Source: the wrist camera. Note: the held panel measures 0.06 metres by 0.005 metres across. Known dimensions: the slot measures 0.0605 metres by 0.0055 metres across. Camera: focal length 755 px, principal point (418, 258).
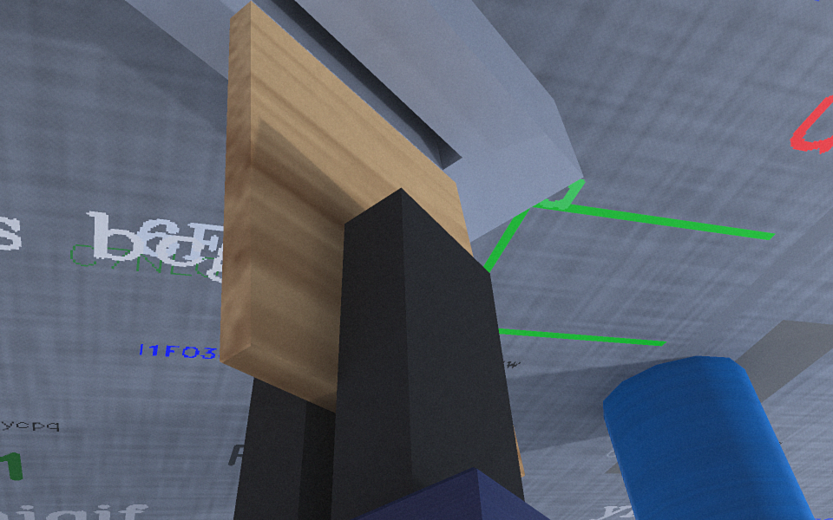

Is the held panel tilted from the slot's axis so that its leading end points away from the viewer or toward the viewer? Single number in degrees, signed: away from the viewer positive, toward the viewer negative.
0
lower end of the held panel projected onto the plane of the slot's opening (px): (354, 88)
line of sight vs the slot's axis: 38 degrees
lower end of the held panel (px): (357, 110)
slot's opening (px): (366, 85)
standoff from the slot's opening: 7 mm
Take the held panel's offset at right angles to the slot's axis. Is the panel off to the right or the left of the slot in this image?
The left
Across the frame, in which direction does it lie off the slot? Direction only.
left
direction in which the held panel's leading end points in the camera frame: [-0.14, -0.77, 0.62]
